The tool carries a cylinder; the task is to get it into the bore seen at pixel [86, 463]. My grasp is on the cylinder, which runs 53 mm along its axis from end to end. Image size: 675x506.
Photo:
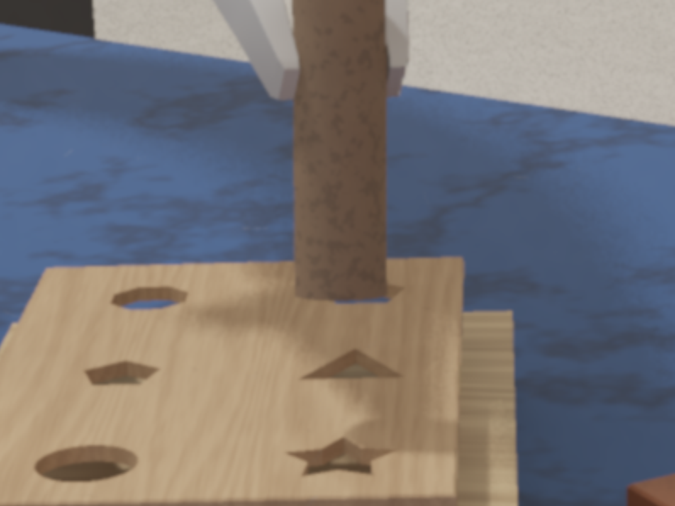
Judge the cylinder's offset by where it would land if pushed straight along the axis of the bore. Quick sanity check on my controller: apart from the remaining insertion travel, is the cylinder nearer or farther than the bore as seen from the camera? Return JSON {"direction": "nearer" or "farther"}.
{"direction": "farther"}

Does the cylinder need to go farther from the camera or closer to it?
Closer to the camera, by 11.2 mm.

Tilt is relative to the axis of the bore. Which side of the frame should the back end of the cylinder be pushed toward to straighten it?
Left

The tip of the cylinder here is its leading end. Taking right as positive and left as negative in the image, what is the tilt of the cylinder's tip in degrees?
-3°

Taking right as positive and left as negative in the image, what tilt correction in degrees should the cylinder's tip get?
3°

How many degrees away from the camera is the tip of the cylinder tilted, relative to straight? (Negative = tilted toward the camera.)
-10°

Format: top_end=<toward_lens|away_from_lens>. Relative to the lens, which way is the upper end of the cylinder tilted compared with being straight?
top_end=away_from_lens

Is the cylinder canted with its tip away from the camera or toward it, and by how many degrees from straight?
Tip toward the camera, 10°

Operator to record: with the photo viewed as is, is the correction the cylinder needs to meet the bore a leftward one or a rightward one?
Leftward
